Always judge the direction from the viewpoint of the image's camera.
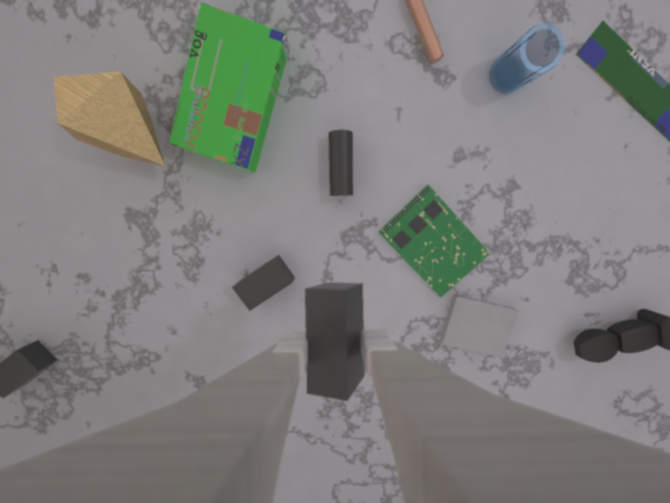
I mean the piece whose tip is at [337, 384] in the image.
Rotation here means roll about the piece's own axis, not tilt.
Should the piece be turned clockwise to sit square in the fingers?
no
